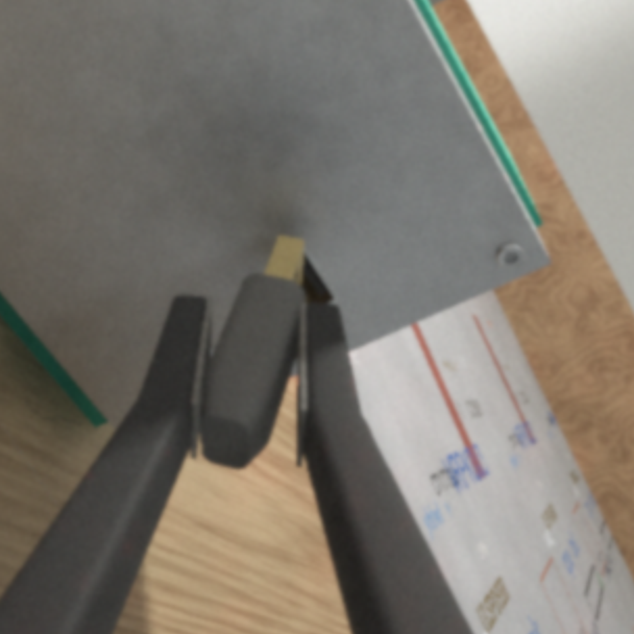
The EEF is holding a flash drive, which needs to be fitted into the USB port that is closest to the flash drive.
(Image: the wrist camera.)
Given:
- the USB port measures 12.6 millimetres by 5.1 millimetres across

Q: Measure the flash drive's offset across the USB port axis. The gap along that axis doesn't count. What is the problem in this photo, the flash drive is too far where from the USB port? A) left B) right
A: A
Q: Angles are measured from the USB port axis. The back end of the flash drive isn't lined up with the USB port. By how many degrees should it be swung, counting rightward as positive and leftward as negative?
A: +13°
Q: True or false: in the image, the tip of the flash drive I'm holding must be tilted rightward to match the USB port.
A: False
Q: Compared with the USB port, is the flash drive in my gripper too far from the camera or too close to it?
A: It's too close to the camera.
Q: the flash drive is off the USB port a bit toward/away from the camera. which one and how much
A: toward, 6.2 mm
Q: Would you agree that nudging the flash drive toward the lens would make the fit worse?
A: Yes
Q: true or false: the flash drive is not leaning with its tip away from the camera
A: true
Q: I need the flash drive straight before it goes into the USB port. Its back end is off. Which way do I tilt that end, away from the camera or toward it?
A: Toward the camera.
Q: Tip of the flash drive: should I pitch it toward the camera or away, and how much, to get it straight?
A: Away, 8°
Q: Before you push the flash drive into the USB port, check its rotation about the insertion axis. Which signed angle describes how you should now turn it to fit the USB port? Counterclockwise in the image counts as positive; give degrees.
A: +33°
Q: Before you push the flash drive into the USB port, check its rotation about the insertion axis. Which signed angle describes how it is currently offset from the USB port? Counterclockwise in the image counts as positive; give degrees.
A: -33°
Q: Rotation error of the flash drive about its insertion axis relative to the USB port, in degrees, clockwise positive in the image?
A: +33
